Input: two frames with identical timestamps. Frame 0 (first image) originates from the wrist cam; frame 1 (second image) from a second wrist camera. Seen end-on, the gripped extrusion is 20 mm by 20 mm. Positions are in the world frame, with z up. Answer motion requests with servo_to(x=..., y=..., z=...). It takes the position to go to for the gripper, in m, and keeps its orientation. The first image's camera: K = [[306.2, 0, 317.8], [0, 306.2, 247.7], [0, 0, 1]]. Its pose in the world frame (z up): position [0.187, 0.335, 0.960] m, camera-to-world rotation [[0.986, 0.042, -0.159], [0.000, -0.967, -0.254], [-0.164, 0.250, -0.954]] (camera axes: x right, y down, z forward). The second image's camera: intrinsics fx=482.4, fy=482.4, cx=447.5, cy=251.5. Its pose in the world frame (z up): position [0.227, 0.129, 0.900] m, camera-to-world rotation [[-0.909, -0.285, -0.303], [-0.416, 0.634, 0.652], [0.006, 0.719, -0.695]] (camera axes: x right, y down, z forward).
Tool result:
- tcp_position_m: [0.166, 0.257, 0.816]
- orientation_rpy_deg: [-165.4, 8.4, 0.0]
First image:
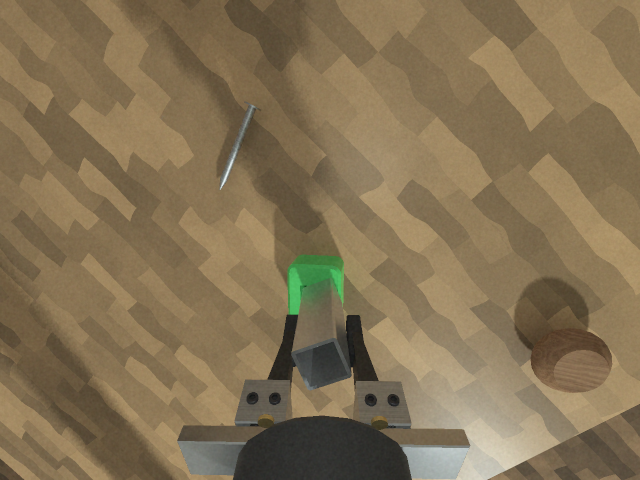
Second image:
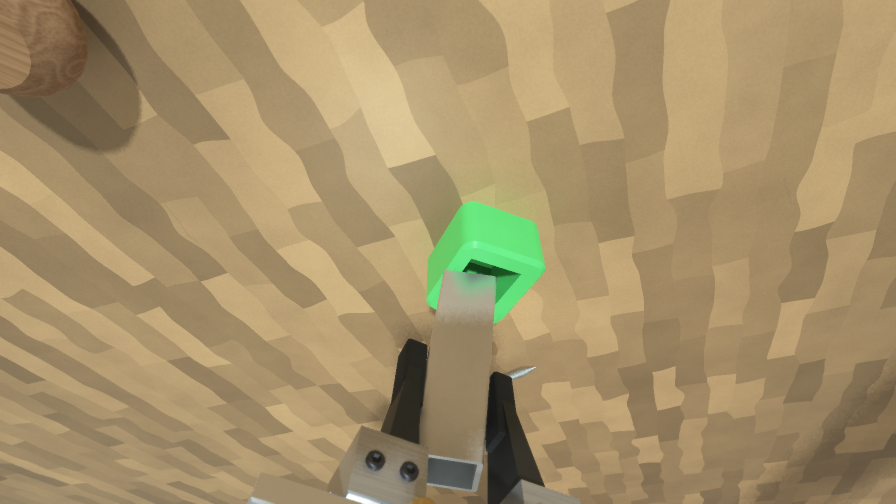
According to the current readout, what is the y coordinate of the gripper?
0.257
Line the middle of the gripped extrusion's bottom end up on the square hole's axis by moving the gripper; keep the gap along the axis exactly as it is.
servo_to(x=0.162, y=0.252, z=0.816)
